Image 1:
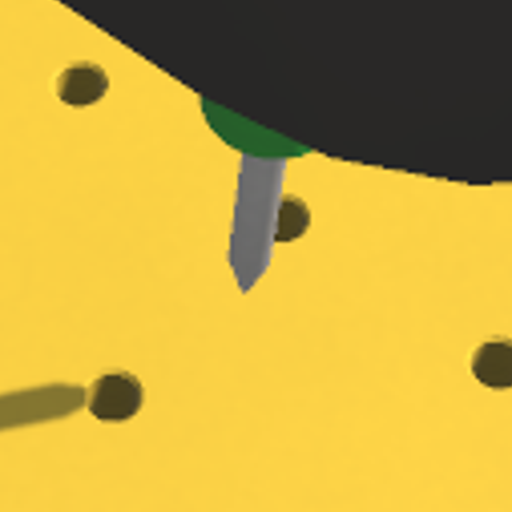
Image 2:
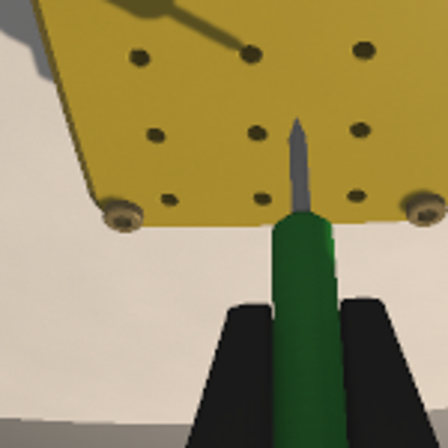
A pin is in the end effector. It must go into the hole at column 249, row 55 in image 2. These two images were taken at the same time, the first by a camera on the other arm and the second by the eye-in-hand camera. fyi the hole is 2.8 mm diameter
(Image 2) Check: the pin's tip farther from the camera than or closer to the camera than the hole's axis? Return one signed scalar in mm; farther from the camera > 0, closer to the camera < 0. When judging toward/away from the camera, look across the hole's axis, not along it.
+3.7
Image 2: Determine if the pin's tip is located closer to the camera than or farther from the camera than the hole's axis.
farther
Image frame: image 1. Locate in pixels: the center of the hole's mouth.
(112, 395)
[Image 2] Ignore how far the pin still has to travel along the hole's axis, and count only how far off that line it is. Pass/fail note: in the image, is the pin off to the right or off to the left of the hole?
Off to the right
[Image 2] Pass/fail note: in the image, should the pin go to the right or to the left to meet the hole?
To the left
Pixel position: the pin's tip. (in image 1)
(244, 291)
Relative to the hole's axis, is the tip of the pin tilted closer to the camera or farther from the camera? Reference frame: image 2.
closer
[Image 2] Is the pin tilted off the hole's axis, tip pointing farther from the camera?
no
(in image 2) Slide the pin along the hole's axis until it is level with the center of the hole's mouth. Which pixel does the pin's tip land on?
(295, 77)
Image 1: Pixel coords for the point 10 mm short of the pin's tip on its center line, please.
(260, 177)
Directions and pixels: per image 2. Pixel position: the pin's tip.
(296, 118)
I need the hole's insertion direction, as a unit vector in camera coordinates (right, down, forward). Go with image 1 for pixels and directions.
[0.02, 0.60, 0.80]
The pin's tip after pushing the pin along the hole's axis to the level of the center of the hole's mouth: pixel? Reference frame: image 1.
(240, 366)
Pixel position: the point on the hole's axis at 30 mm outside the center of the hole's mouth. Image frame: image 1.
(102, 38)
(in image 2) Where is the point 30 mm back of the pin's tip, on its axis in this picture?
(307, 349)
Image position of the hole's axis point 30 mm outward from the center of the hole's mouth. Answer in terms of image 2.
(240, 258)
